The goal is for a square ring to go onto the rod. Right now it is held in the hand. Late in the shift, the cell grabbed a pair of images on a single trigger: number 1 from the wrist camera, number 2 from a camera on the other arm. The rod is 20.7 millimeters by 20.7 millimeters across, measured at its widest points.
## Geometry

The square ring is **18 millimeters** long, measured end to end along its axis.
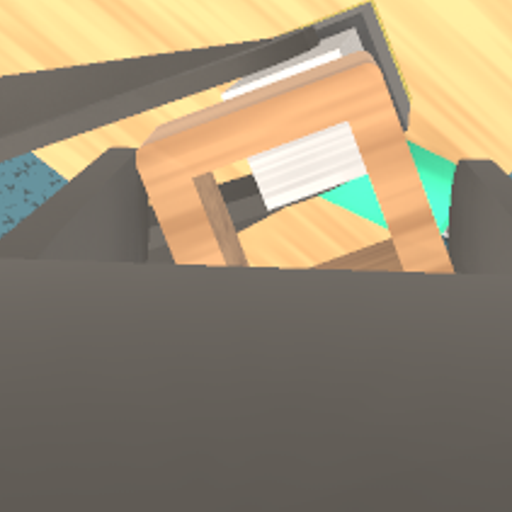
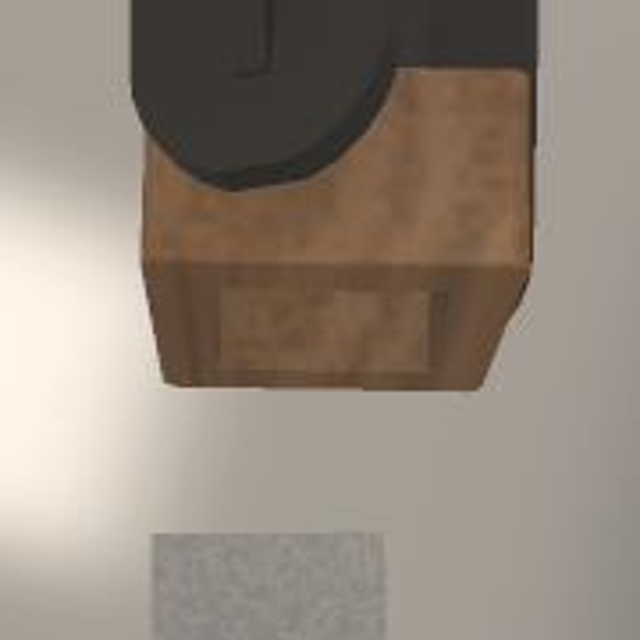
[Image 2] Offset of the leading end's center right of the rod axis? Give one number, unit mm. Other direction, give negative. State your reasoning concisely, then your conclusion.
Leading end at (327, 333), rod at (265, 547)
Gap along the axis ≈ 20.4 mm
Pushed straight on, it lands at (329, 546)
Its miss has a component of 63.8 px right
Scale that way ≈ 10.55 px/mm
Offset = 63.8 / 10.55 = 6.0 mm
Answer: 6.0
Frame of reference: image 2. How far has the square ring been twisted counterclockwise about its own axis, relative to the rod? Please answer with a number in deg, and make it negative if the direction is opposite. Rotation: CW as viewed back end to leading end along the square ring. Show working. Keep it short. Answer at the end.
Across its leading end, its midline runs from (152, 330) to (503, 336)
Matched to the rod, that would run from (152, 329) to (503, 337)
So it's rolled about 1° clockwise
Answer: -1
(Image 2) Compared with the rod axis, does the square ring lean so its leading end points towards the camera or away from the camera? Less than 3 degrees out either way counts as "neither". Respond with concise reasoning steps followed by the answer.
Leading end at (327, 333)
10 mm back along its center line: (329, 234)
If it were straight, that would be at (327, 230)
The difference has a component of 3.5 px away from the camera
At about 3.35 px/mm, that's 3.5 / 3.35 = 1.0 mm
Its back end leans asin(1.0 / 10) = 6° that way, so its leading end points towards the camera
Answer: towards
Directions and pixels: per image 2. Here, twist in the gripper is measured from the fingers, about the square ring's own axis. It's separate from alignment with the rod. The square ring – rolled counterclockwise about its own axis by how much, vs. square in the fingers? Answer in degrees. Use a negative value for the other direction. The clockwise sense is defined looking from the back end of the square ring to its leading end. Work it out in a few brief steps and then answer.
Across its leading end, its midline runs from (152, 330) to (503, 336)
Square in the fingers, that would run from (169, 353) to (500, 311)
So it's rolled about 22° counterclockwise
Answer: 22
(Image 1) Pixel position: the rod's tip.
(302, 130)
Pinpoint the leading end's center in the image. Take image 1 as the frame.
(299, 194)
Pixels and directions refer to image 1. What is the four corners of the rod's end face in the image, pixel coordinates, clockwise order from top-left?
(220, 94), (338, 48), (385, 167), (268, 210)
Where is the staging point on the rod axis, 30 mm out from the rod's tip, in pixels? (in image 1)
(278, 169)
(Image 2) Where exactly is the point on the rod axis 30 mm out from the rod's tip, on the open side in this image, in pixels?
(263, 235)
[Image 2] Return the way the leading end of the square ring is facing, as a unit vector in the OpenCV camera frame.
[-0.02, 0.99, -0.15]
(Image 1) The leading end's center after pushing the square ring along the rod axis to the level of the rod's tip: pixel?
(313, 165)
